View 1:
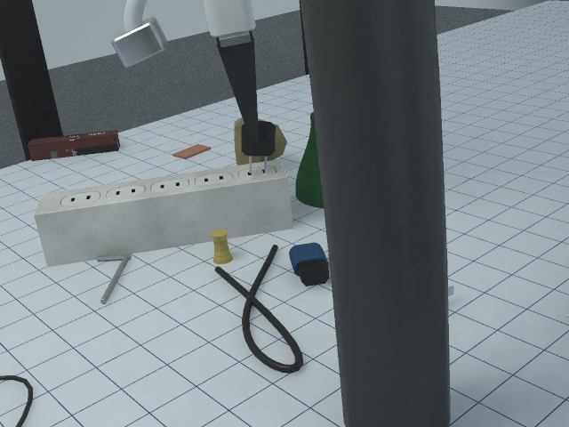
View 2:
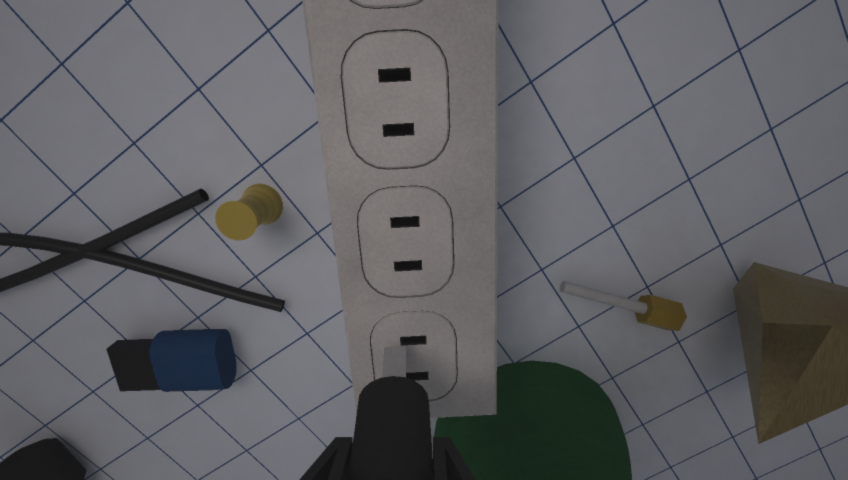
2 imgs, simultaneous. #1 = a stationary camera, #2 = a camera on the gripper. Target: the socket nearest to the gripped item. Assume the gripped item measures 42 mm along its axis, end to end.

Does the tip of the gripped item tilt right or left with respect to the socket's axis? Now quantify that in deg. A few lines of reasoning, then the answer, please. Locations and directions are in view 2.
Tip at (395, 364)
30 mm back along its center line: (392, 457)
If it were straight, that would be at (389, 445)
The difference has a component of 4.3 px right
At about 4.37 px/mm, that's 4.3 / 4.37 = 1.0 mm
Its rear end leans asin(1.0 / 30) = 2° that way, so its tip points left
Answer: left, 2°
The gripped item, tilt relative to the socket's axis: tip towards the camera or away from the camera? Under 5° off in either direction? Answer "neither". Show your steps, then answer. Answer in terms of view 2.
Tip at (395, 364)
30 mm back along its center line: (392, 457)
If it were straight, that would be at (389, 445)
The difference has a component of 13.1 px away from the camera
At about 3.41 px/mm, that's 13.1 / 3.41 = 3.8 mm
Its rear end leans asin(3.8 / 30) = 7° that way, so its tip points towards the camera
Answer: towards
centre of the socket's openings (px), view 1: (257, 172)
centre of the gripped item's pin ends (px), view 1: (257, 172)
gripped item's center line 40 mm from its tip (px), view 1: (258, 125)
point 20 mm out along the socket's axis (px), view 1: (254, 149)
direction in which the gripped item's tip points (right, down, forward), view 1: [-0.03, 0.93, 0.37]
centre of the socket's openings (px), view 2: (414, 358)
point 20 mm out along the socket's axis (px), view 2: (414, 405)
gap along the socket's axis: 2.2 mm
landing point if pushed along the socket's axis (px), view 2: (396, 360)
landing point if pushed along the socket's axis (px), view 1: (258, 174)
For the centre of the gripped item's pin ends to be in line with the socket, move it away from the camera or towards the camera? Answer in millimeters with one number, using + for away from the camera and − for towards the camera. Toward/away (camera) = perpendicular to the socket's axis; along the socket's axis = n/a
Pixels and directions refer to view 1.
+5.6
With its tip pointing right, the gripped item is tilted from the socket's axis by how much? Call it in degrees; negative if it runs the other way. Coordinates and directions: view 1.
-7
